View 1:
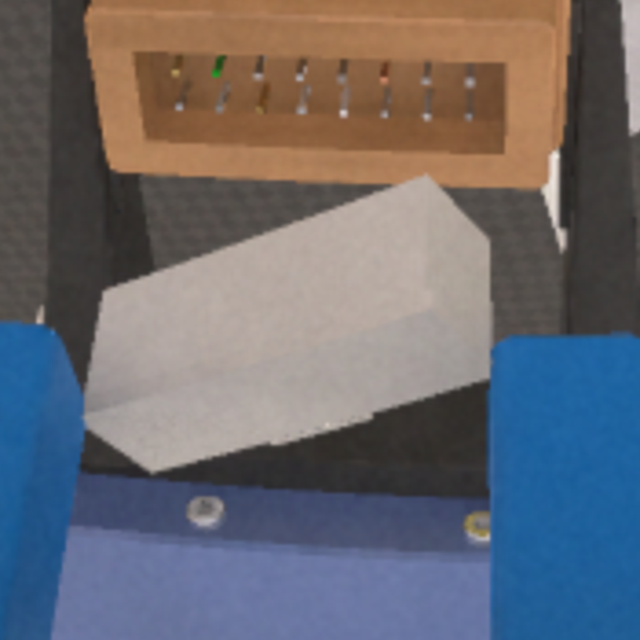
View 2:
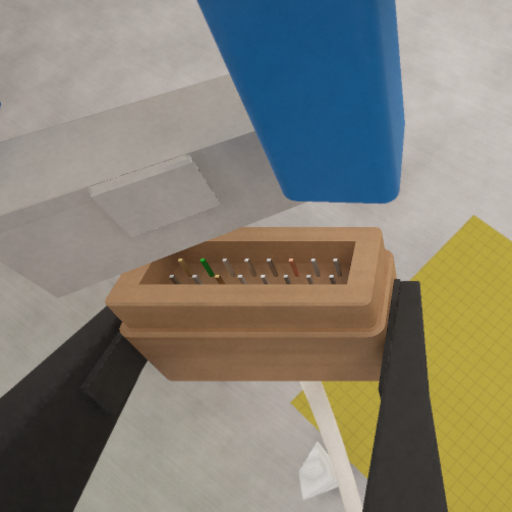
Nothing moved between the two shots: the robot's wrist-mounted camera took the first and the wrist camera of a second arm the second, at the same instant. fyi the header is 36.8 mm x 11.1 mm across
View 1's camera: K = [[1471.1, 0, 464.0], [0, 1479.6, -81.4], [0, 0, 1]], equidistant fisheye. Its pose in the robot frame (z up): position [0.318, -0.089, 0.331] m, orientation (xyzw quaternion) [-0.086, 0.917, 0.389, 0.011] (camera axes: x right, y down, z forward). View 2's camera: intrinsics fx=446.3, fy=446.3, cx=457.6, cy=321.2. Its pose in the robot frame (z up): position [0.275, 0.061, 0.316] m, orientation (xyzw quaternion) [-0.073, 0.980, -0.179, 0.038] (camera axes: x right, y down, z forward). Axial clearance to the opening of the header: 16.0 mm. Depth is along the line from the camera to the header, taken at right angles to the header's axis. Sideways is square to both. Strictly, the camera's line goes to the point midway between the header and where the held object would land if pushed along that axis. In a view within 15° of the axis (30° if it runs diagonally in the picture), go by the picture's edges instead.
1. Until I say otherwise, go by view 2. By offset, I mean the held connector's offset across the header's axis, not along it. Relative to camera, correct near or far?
Far
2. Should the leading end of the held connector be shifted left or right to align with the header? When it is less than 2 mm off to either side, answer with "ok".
Right
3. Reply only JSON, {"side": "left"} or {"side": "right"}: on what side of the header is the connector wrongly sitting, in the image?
{"side": "left"}
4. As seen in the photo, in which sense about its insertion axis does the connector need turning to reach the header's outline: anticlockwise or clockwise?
clockwise
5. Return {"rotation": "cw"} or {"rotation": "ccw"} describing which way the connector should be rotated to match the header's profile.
{"rotation": "cw"}
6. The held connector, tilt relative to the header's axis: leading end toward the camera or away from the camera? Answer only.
Away
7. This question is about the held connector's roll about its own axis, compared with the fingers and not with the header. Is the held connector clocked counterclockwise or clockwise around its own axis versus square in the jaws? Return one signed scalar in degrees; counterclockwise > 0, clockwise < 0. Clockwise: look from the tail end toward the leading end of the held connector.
30.3
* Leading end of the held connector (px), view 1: (289, 266)
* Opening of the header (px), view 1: (319, 104)
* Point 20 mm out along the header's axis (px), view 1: (292, 238)
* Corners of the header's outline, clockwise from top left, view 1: (132, 51), (507, 63), (505, 155), (145, 141)
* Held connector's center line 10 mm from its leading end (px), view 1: (280, 356)
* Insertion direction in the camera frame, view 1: [0.04, -0.48, 0.88]
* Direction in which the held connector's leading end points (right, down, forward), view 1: [0.00, -0.65, 0.76]
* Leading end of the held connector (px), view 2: (189, 217)
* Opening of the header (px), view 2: (251, 262)
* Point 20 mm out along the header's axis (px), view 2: (202, 165)
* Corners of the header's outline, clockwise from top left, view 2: (163, 241), (355, 241), (347, 284), (138, 284)
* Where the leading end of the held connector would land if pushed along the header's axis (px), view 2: (232, 290)
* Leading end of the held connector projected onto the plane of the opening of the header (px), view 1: (310, 160)
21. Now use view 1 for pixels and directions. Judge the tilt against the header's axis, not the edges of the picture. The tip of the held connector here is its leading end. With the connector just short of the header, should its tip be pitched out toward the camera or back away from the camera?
Back away from the camera
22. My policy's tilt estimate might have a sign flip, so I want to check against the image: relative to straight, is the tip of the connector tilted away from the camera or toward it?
The tip is tilted toward the camera.
